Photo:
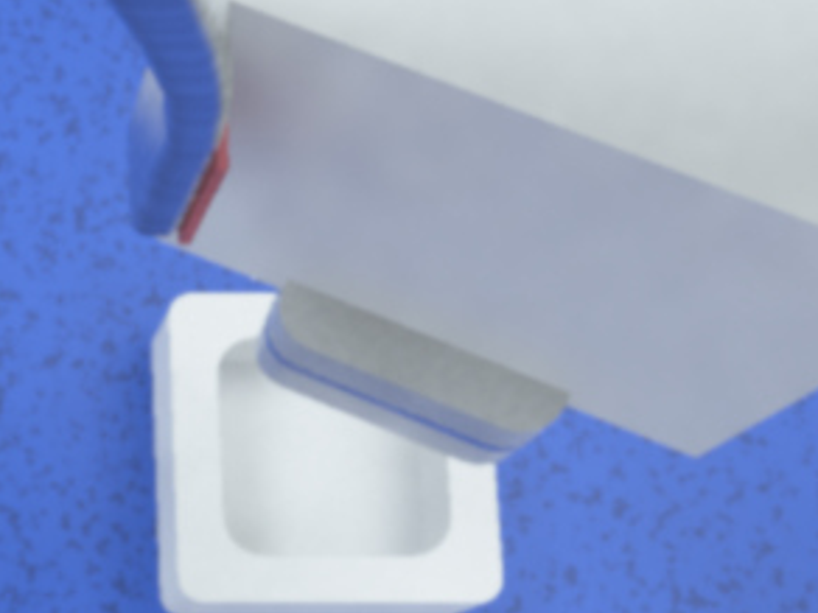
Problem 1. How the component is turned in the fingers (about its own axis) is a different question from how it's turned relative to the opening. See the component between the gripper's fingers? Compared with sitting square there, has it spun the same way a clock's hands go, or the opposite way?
It has spun the same way as a clock's hands, by 24.9°.

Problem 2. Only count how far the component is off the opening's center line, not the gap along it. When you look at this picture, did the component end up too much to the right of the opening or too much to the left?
left

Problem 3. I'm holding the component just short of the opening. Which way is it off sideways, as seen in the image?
Left.

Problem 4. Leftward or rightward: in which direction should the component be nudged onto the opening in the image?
Rightward

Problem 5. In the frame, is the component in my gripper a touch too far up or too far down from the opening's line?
up

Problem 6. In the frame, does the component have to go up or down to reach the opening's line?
It has to go down in the frame.

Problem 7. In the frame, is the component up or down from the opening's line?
It's up from the line in the frame.

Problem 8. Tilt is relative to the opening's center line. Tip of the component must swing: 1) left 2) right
1

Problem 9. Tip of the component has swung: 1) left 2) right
2

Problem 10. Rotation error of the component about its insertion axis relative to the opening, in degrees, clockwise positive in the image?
+24.9
